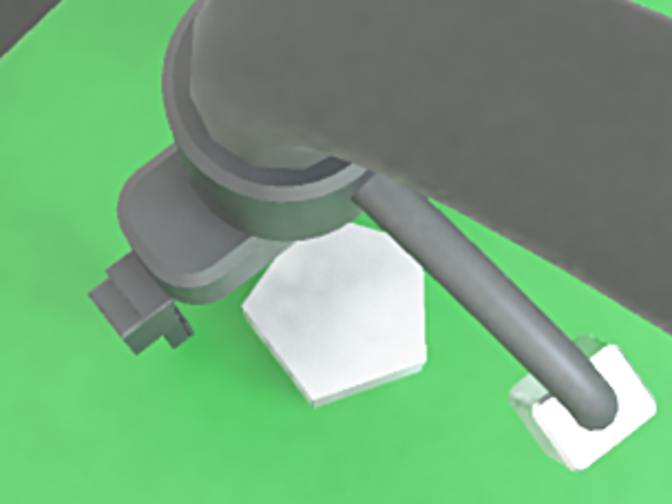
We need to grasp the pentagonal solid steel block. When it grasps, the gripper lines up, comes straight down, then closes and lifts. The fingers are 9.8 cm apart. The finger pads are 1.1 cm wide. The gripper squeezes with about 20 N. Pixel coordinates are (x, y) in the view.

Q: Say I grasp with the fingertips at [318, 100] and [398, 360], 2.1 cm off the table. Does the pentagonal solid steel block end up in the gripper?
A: No.
